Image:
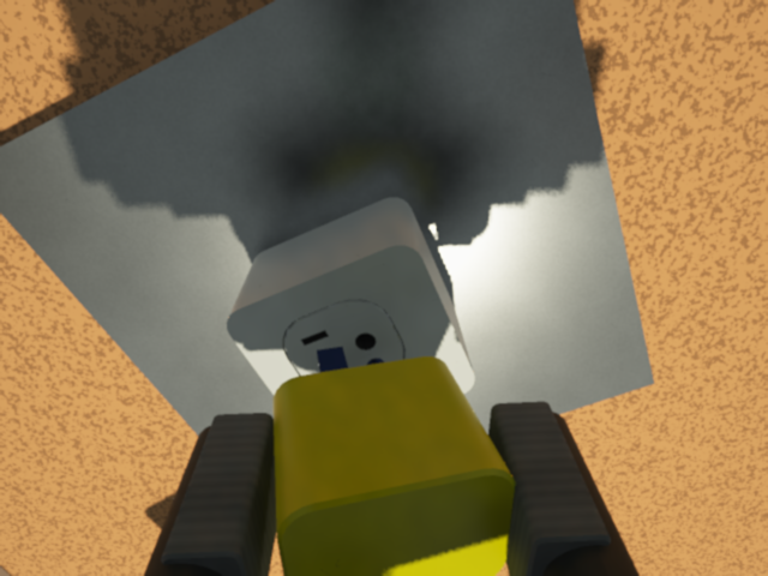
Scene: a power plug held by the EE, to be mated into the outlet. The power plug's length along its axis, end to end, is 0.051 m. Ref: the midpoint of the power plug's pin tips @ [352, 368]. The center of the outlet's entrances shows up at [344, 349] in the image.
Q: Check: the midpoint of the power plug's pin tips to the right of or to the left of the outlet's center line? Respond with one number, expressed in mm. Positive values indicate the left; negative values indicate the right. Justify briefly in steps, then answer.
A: Tip at [352, 368], outlet at [344, 349]
Gap along the axis ≈ 3.8 mm
Pushed straight in, it lands at [352, 358]
Its miss has a component of 8.5 px to the right
Scale that way ≈ 3.94 px/mm
Offset = 8.5 / 3.94 = 2.2 mm
Answer: -2.2
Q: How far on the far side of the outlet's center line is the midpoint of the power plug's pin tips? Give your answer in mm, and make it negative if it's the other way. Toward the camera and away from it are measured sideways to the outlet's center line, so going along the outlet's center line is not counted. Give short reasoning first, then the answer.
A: Tip at [352, 368], outlet at [344, 349]
Gap along the axis ≈ 3.8 mm
Pushed straight in, it lands at [352, 358]
Its miss has a component of 8.9 px further from the camera
Scale that way ≈ 3.15 px/mm
Offset = 8.9 / 3.15 = 2.8 mm
Answer: 2.8
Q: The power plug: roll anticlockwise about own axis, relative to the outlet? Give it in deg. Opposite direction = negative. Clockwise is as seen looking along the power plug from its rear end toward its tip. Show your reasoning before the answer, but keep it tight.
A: Across its tip, its midline runs from [319, 373] to [384, 363]
Matched to the outlet, that would run from [322, 383] to [381, 353]
So it's rolled about 22° clockwise
Answer: -22
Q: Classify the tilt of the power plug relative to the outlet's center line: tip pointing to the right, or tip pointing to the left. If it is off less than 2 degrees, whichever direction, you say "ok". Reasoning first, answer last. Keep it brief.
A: Tip at [352, 368]
50 mm back along its center line: [402, 545]
If it were straight, that would be at [343, 565]
The difference has a component of 56.5 px to the right
At about 6.21 px/mm, that's 56.5 / 6.21 = 9.1 mm
Its rear end leans asin(9.1 / 50) = 10° that way, so its tip points to the left
Answer: left
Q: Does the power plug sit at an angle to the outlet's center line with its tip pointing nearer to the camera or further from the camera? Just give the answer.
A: further
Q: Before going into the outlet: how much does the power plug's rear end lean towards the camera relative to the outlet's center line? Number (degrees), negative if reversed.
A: 5
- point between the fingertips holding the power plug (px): [383, 445]
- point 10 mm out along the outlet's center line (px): [342, 375]
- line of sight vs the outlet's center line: 37 degrees
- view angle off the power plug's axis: 36 degrees
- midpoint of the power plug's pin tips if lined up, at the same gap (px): [343, 358]
